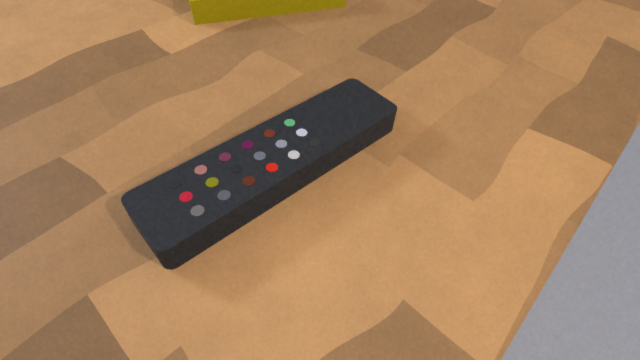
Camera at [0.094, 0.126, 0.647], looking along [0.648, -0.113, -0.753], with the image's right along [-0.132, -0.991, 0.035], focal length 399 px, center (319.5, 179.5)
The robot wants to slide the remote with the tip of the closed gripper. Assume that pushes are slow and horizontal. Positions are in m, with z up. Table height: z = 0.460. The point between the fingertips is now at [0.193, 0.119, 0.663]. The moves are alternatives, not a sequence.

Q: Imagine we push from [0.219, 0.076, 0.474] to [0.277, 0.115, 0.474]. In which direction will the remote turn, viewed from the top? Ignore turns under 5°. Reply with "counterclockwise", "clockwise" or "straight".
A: counterclockwise

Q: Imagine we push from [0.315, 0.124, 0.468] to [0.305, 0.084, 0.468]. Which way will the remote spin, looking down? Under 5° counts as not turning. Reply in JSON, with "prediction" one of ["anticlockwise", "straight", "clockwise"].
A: {"prediction": "clockwise"}
